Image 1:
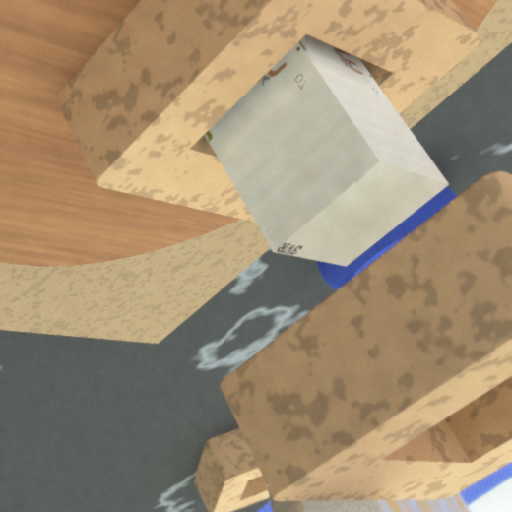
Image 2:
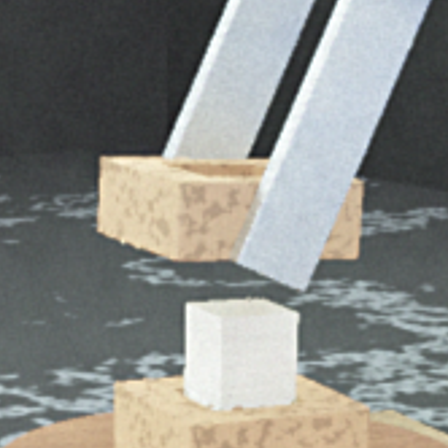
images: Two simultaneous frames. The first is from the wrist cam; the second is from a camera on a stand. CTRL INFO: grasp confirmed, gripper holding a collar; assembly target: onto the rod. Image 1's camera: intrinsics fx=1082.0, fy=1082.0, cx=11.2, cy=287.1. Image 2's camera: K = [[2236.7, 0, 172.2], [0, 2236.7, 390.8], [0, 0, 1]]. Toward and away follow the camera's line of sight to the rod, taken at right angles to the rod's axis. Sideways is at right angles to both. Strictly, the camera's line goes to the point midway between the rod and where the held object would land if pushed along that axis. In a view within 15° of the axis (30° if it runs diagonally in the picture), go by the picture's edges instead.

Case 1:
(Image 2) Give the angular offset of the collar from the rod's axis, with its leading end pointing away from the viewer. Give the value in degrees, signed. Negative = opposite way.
-2

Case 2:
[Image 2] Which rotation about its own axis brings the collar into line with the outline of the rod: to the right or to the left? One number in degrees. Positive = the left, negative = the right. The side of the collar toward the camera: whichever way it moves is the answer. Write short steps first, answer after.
Across its leading end, its midline runs from [134, 245] to [313, 243]
Matched to the rod, that would run from [133, 245] to [313, 243]
So it's rolled about 1° to the right
Answer: 1

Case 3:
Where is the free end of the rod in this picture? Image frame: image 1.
[361, 217]

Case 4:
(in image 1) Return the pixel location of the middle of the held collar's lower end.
[433, 307]

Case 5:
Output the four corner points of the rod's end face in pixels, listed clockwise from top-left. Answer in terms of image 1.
[272, 251], [379, 161], [449, 184], [346, 266]

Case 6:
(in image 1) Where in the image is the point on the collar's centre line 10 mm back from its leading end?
[471, 367]

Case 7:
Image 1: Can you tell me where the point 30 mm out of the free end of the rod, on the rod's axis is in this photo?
[477, 396]

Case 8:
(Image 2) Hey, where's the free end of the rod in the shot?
[241, 307]

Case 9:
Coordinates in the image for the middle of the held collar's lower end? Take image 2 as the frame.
[225, 244]

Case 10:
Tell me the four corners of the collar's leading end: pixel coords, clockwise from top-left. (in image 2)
[94, 231], [268, 229], [361, 258], [177, 261]

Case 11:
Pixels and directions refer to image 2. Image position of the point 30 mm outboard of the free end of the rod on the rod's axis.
[244, 181]

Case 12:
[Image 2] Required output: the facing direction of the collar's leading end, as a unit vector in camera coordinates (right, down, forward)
[-0.05, 0.98, 0.20]

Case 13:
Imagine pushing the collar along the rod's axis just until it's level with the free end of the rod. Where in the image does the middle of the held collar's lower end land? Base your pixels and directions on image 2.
[224, 309]

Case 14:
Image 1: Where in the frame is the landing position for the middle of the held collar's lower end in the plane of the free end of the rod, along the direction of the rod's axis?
[377, 222]
